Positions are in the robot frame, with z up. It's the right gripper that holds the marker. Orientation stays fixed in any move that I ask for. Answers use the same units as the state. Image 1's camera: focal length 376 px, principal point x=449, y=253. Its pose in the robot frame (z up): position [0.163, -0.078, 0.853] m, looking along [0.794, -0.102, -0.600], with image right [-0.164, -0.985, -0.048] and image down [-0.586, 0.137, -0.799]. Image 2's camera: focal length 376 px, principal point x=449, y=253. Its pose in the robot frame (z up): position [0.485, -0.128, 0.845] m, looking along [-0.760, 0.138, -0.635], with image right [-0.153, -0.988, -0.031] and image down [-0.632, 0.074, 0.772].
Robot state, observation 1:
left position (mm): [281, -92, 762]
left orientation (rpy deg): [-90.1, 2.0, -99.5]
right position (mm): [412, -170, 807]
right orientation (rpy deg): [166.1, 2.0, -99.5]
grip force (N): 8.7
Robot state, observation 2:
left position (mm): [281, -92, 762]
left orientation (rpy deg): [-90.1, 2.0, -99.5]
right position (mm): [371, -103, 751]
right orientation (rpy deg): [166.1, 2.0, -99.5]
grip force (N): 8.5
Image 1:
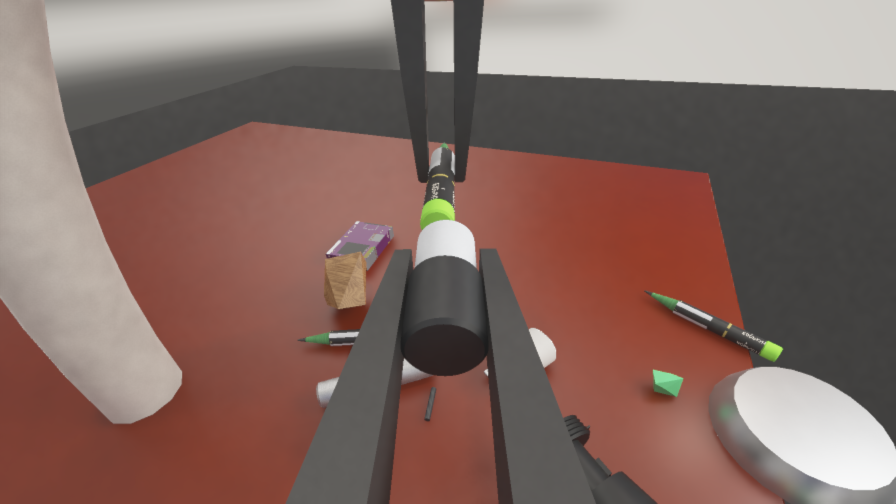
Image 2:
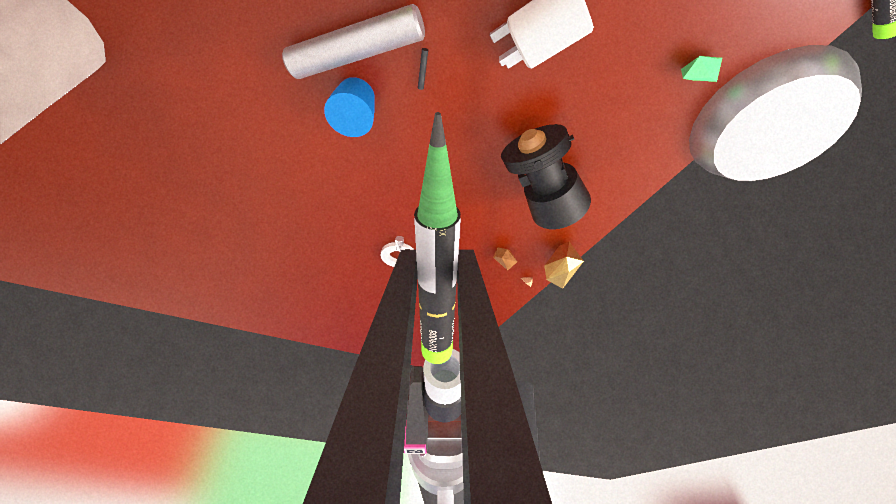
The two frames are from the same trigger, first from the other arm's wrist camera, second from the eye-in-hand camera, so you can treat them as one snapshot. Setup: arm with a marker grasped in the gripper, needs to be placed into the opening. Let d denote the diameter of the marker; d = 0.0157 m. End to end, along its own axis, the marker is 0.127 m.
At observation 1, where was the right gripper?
[412, -170, 807]
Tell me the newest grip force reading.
8.5 N
